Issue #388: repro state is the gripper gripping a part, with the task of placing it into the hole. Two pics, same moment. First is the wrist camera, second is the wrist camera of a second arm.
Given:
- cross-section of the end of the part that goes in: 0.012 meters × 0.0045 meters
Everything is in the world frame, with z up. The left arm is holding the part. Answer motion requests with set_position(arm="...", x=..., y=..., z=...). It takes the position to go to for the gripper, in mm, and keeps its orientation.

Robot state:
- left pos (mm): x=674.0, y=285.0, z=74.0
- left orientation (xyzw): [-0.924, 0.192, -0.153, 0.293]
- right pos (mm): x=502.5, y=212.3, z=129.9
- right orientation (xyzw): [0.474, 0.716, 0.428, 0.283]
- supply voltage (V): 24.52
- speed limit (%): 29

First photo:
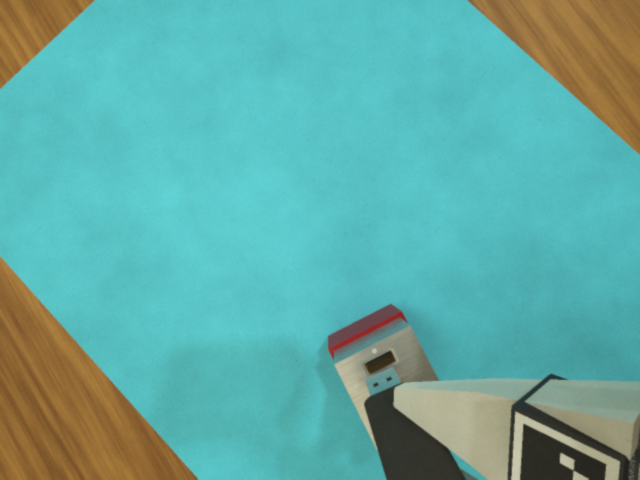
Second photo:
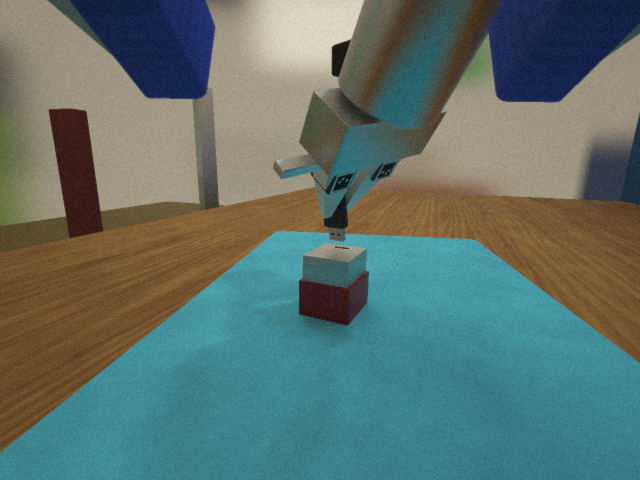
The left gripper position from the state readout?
x=674.0, y=285.0, z=74.0
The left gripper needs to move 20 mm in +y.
set_position(arm="left", x=674.0, y=305.0, z=74.0)
